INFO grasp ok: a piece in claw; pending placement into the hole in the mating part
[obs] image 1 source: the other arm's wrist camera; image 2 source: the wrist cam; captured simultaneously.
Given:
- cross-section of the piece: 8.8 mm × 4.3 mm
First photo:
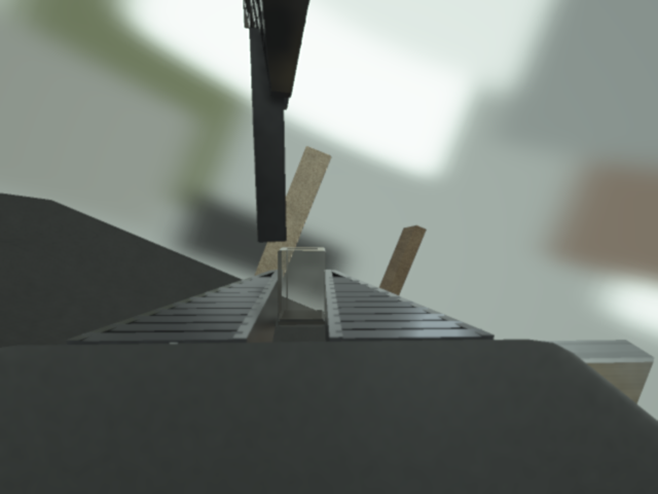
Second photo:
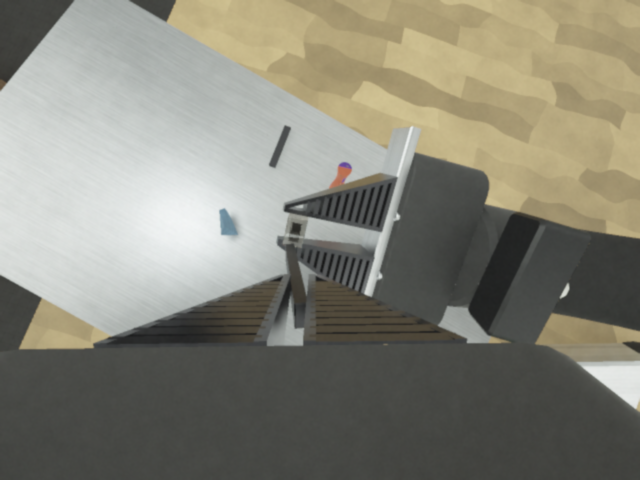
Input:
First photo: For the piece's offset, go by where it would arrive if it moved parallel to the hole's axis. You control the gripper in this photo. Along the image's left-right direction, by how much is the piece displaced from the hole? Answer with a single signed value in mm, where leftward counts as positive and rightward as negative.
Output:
+10 mm
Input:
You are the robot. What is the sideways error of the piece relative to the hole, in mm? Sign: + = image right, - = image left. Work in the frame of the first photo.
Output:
-10 mm
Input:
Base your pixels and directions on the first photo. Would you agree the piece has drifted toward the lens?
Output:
No
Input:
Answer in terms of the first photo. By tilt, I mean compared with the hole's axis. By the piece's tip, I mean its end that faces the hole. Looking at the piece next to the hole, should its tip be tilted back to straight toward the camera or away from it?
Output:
Its tip should be tilted back toward the camera.
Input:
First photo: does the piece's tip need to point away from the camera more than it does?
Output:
no
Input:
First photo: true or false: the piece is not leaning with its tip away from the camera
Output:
false
